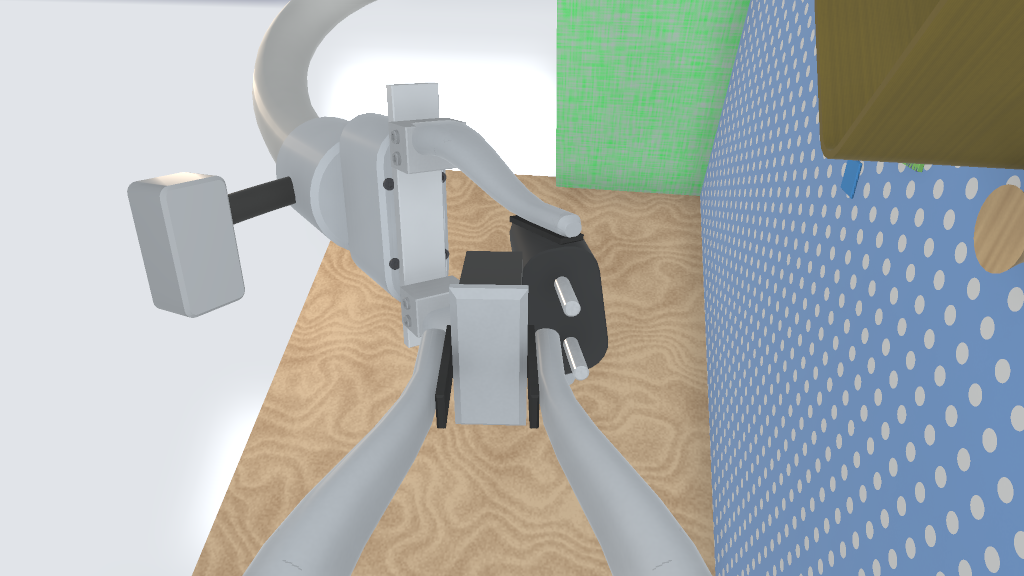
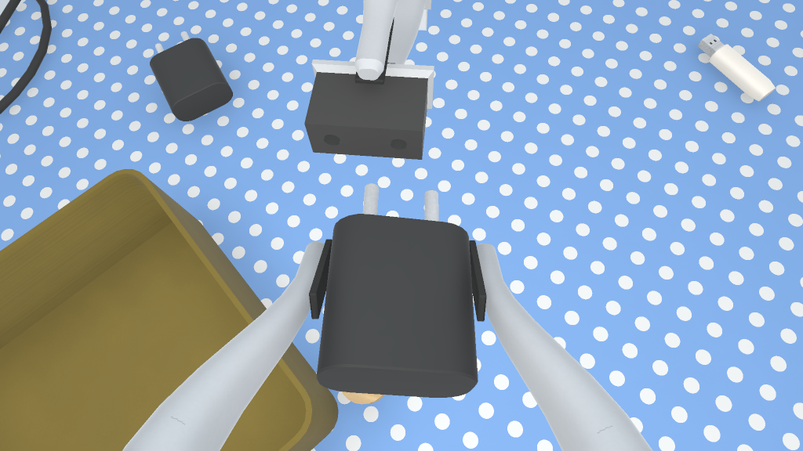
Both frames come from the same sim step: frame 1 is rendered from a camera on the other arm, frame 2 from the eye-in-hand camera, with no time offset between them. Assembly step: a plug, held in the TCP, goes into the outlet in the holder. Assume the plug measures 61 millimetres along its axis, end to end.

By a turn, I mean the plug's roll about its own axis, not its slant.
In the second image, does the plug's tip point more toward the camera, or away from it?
Away
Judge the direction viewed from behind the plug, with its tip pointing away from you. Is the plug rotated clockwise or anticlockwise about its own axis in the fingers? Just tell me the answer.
Clockwise
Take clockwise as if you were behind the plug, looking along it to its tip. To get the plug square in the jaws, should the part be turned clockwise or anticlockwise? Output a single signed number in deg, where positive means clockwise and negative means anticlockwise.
-9
